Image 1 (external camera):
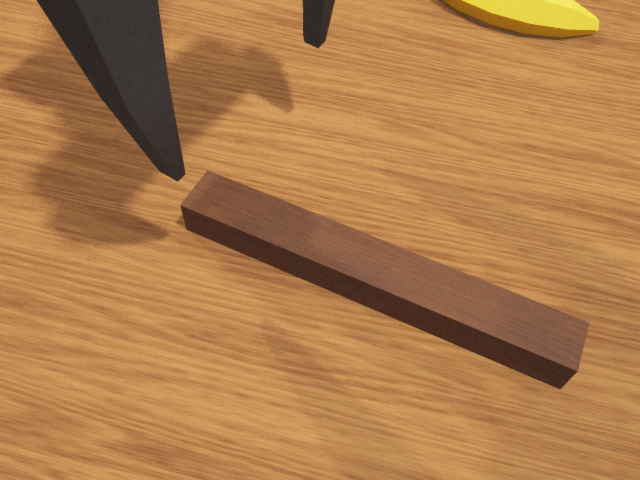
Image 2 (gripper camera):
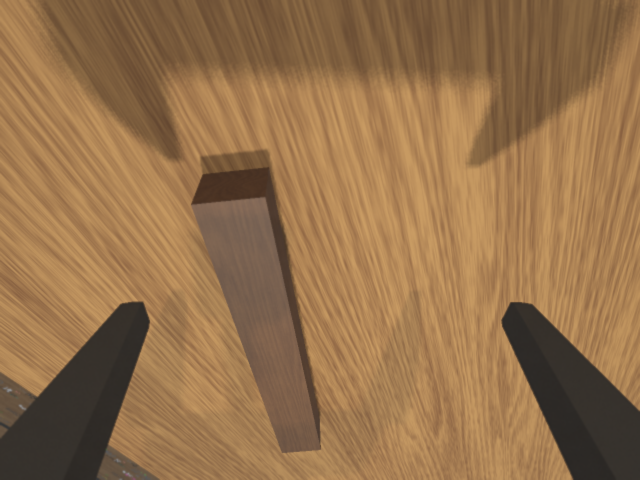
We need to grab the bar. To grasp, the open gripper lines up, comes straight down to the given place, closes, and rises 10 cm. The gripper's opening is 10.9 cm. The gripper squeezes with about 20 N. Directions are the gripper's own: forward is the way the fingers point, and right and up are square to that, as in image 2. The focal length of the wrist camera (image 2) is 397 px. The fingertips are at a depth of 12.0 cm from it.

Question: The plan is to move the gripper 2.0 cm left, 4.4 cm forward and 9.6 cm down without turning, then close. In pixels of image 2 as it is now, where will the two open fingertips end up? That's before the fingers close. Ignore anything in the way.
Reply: (174, 367) and (377, 366)

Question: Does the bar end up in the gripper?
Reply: Yes
